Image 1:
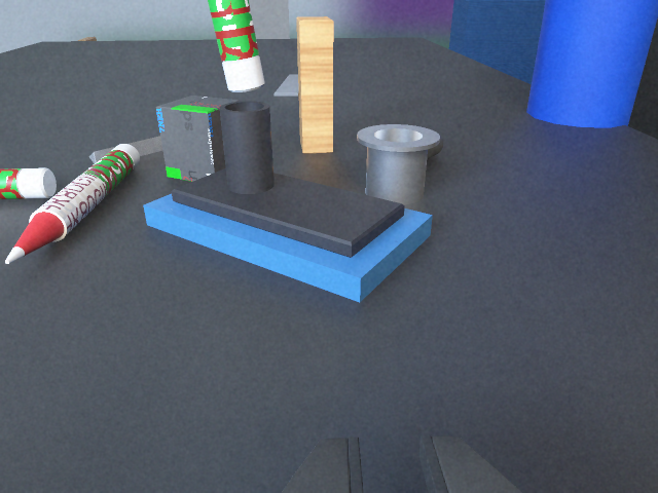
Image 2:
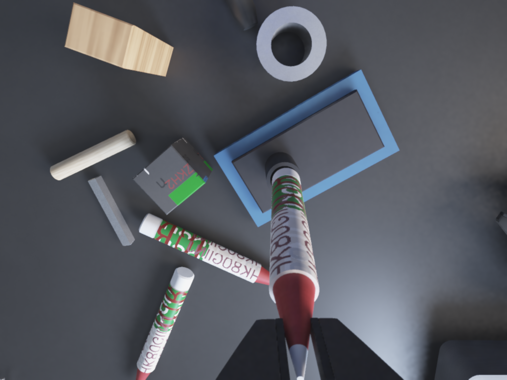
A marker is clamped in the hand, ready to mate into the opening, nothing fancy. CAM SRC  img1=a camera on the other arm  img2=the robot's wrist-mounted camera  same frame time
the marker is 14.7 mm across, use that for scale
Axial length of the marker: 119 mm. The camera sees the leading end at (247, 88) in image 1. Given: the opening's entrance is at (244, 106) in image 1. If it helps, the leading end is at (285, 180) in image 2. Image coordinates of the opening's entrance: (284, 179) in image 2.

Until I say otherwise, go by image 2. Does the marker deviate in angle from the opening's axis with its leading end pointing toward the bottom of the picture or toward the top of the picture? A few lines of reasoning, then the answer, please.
Leading end at (285, 180)
50 mm back along its center line: (289, 225)
If it were straight, that would be at (296, 210)
The difference has a component of 15.1 px toward the bottom of the picture
At about 2.37 px/mm, that's 15.1 / 2.37 = 6.4 mm
Its tail end leans asin(6.4 / 50) = 7° that way, so its leading end points toward the top of the picture
Final answer: Up
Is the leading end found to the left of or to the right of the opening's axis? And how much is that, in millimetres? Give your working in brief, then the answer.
Leading end at (285, 180), opening at (284, 179)
Gap along the axis ≈ 7.0 mm
Pushed straight in, it lands at (284, 177)
Its miss has a component of 0.3 px right
Scale that way ≈ 1.8 px/mm
Offset = 0.3 / 1.8 = 0.2 mm
Final answer: 0.2 mm right
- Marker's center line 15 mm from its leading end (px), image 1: (238, 48)
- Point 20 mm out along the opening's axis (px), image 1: (240, 53)
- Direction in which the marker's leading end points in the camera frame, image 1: [0.14, 0.87, 0.48]
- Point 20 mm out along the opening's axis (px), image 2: (287, 189)
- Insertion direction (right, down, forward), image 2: [0.00, -0.26, 0.97]
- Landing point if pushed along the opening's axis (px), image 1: (248, 106)
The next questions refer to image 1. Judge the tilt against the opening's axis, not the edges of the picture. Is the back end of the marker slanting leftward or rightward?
It slants leftward.
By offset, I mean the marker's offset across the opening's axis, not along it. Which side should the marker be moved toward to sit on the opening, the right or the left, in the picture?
left
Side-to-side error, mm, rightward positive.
1.5 mm
